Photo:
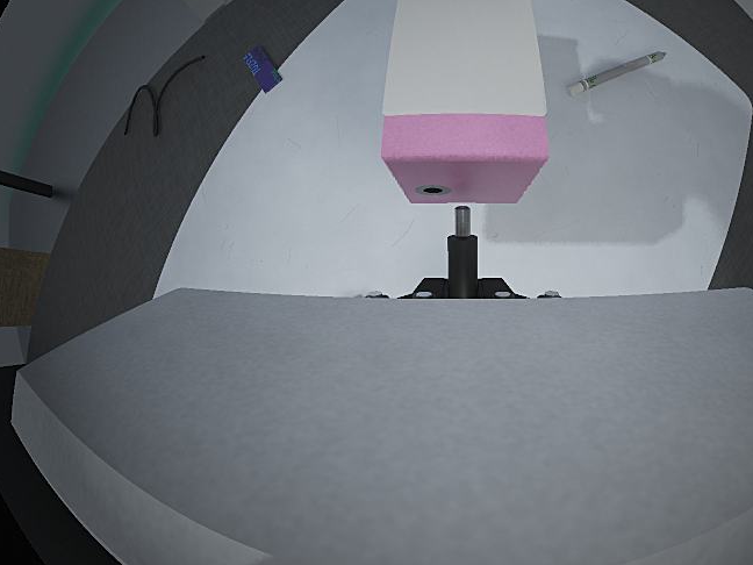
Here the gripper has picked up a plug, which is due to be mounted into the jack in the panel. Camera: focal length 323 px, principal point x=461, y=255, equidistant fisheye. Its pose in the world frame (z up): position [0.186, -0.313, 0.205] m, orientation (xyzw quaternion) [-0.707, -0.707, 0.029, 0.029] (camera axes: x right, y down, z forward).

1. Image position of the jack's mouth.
x=432, y=190
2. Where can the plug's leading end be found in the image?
x=462, y=206
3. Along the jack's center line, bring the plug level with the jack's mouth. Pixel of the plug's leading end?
x=462, y=198
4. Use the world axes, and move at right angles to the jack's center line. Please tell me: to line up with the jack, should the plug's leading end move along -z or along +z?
+z
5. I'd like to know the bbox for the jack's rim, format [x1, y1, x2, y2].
[423, 187, 442, 193]
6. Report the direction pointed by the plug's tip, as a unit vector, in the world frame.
[-0.93, -0.01, 0.36]
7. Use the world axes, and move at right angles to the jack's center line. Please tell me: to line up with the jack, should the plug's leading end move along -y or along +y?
-y
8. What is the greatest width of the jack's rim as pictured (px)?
19
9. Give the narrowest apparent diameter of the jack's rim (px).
5
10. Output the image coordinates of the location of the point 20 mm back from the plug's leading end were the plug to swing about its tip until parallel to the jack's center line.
x=462, y=264
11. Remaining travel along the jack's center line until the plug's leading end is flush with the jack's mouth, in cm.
0.30 cm
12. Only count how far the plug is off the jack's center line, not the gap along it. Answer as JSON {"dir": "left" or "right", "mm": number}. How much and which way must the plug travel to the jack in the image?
{"dir": "left", "mm": 9.9}
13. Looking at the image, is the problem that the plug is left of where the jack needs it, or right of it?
It's right of it.
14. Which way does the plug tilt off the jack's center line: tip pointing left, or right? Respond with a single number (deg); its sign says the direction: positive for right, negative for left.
-1
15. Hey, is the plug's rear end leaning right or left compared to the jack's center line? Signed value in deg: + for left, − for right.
-1
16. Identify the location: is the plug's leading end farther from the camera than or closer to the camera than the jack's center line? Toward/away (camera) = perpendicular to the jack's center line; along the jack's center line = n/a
Farther
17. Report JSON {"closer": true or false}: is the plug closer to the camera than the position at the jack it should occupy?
{"closer": false}
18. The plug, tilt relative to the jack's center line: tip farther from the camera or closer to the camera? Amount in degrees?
21° closer
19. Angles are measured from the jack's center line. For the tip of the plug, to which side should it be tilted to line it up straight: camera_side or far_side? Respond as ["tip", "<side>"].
["tip", "far_side"]
